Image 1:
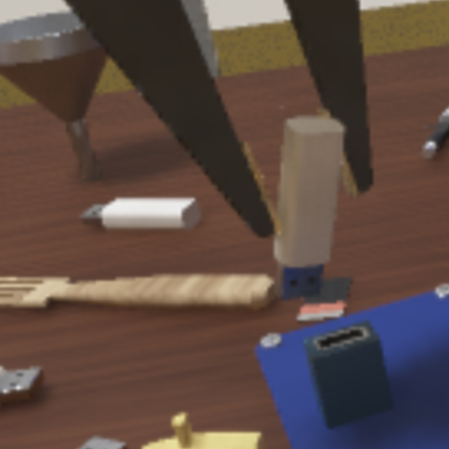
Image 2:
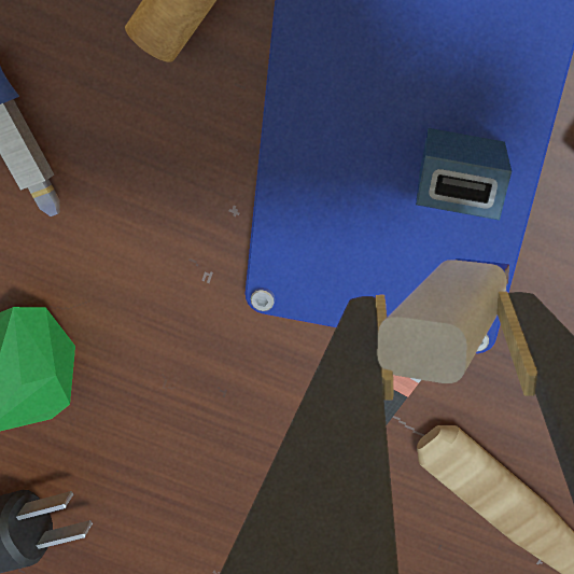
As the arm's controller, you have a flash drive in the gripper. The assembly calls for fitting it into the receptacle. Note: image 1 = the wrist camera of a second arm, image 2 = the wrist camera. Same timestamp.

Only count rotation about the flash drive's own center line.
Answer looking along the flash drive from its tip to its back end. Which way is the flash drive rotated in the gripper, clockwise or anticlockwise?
anticlockwise
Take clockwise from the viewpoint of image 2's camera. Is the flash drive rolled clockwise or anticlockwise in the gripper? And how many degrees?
clockwise, 2.9 degrees
